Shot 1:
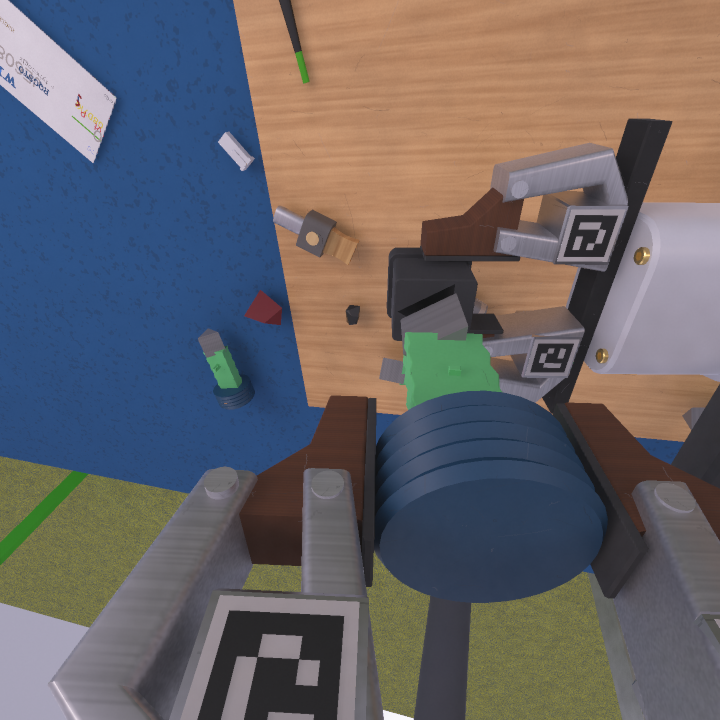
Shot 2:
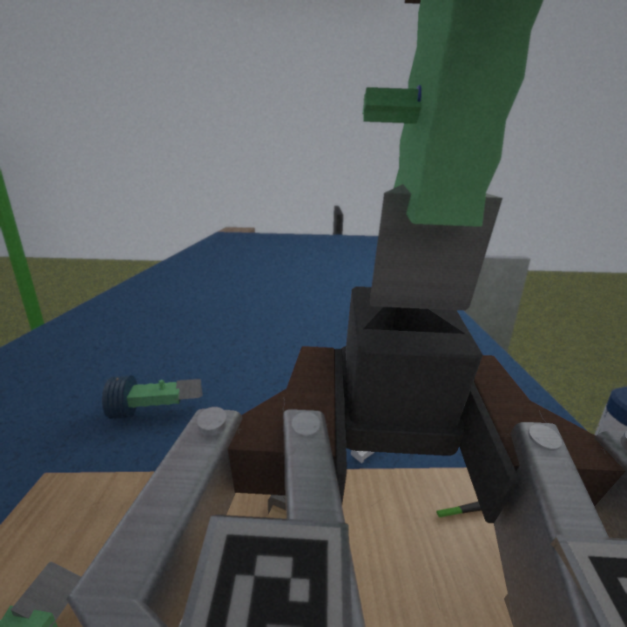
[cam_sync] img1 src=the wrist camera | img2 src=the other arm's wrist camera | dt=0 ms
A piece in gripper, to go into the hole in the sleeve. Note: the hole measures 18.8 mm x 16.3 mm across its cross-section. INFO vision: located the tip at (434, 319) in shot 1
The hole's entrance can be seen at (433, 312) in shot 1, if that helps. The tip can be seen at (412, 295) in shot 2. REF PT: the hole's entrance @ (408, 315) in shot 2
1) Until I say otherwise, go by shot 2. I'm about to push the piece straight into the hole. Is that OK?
Yes. It's lined up and straight, so guide it straight in.
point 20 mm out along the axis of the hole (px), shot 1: (441, 347)
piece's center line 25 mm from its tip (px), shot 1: (445, 367)
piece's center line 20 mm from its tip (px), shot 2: (435, 185)
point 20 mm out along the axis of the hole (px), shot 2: (429, 213)
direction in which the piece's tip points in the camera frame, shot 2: [-0.03, 0.85, 0.52]
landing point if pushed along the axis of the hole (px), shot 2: (408, 315)
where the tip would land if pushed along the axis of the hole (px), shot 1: (433, 312)

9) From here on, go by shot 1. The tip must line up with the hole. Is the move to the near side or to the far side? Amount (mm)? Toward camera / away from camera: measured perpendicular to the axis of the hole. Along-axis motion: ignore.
0.0 mm
